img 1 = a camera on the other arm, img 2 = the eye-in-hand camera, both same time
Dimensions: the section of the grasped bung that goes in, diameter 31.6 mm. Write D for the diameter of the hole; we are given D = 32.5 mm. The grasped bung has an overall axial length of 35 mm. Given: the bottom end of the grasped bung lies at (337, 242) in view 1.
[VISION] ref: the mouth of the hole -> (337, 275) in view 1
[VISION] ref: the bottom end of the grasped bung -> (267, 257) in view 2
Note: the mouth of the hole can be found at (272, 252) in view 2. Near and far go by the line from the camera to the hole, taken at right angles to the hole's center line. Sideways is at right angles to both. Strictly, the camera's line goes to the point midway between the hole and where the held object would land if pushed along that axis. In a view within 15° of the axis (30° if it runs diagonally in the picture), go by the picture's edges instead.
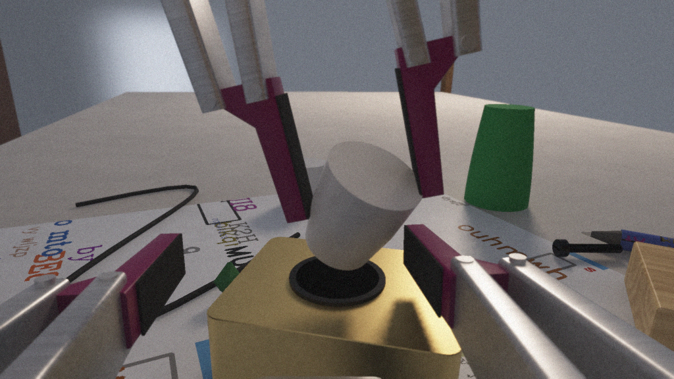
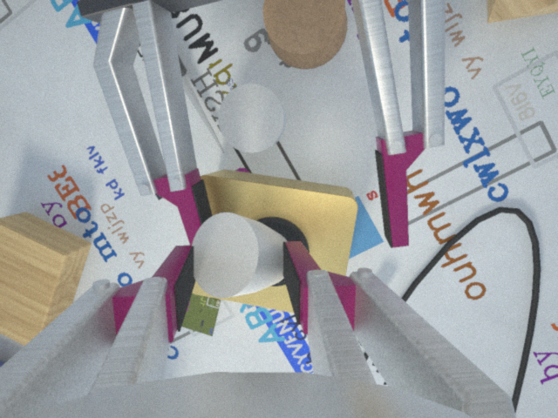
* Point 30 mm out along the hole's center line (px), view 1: (339, 203)
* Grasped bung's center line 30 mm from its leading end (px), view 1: (370, 183)
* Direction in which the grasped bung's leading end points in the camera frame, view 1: [-0.37, 0.72, 0.59]
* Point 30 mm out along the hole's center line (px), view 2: (262, 273)
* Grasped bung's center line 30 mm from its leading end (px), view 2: (229, 254)
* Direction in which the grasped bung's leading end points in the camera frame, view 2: [0.49, 0.16, 0.86]
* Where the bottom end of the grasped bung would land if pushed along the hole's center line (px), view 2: (272, 248)
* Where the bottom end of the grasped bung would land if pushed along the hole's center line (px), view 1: (337, 278)

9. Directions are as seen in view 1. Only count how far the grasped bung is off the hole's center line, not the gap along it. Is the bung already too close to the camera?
Yes

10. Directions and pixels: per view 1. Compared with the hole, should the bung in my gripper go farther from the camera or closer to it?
It should go farther from the camera.

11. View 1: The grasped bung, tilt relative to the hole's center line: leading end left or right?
Left

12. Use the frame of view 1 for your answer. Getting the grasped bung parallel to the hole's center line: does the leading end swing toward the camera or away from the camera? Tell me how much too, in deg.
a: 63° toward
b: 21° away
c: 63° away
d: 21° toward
d

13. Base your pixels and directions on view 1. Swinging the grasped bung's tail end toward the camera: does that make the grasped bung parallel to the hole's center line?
No
